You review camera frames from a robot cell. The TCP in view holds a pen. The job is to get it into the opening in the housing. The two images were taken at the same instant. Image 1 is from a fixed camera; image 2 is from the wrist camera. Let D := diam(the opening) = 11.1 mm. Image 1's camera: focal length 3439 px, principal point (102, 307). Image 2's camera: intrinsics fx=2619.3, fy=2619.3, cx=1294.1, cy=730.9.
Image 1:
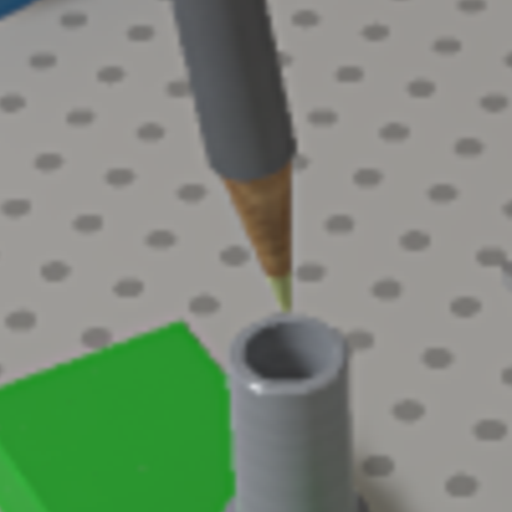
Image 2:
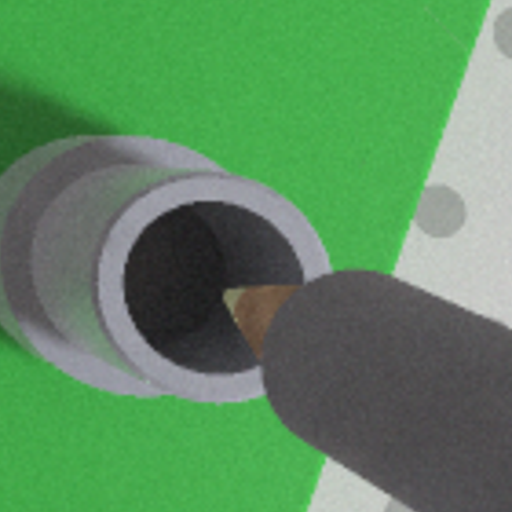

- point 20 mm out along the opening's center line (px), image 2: (282, 307)
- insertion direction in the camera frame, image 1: [0.07, 0.77, 0.64]
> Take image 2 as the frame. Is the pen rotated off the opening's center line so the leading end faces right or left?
left
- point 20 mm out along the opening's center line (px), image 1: (282, 221)
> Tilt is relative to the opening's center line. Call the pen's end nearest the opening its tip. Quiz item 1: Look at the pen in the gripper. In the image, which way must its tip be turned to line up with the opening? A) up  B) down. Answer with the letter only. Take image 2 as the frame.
B
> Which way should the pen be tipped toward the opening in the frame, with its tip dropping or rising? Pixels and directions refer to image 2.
dropping
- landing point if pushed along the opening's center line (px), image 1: (288, 350)
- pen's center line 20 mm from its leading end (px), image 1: (257, 178)
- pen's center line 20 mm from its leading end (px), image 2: (335, 351)
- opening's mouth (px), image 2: (216, 288)
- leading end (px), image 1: (286, 309)
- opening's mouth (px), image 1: (288, 352)
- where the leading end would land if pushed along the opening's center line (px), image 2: (212, 291)
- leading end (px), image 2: (232, 296)
